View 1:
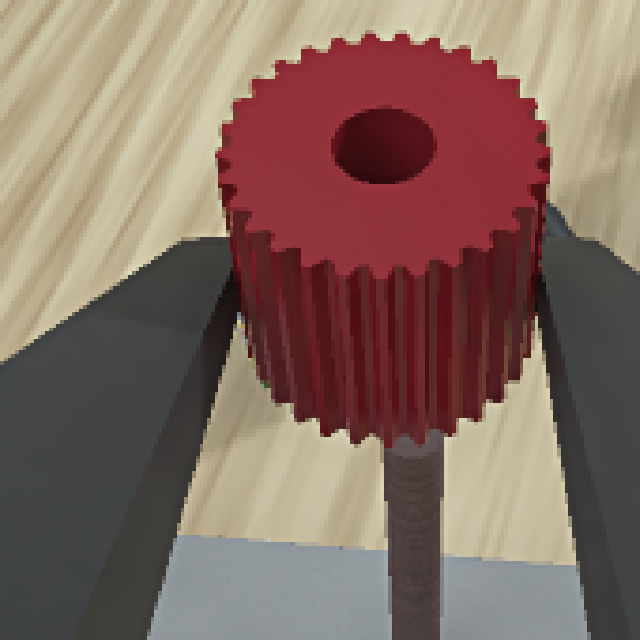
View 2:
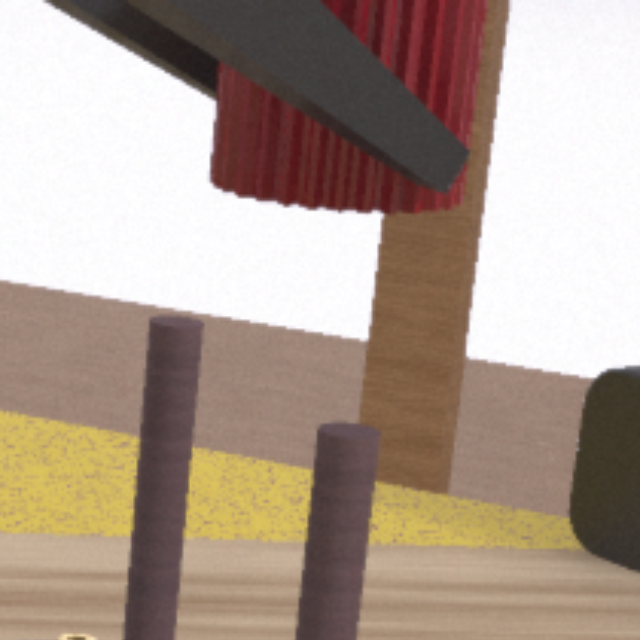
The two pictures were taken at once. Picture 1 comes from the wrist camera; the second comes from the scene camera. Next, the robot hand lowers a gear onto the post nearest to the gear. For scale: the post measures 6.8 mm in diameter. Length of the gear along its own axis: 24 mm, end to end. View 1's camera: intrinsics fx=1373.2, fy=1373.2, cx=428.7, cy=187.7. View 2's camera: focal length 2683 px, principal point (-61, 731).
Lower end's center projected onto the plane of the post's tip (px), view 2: (309, 427)
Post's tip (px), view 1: (412, 430)
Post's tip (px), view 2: (349, 430)
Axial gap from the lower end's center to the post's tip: 25.5 mm
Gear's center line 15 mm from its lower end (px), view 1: (386, 218)
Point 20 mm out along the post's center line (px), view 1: (411, 322)
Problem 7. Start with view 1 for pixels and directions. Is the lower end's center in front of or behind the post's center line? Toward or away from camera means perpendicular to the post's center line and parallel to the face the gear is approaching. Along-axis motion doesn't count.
In front
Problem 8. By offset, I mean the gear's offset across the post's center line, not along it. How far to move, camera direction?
3.8 mm away from the camera.
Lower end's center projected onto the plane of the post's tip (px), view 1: (395, 462)
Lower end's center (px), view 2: (335, 191)
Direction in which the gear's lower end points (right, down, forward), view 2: [-0.06, 0.93, 0.36]
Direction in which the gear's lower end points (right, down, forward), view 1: [0.00, 0.66, 0.75]
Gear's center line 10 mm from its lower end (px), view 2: (345, 93)
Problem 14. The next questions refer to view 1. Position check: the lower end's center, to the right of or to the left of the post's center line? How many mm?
2.0 mm left
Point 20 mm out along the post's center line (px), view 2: (370, 246)
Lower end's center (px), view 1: (390, 322)
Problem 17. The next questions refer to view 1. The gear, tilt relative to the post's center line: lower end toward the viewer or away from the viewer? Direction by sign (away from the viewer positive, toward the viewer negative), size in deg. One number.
0
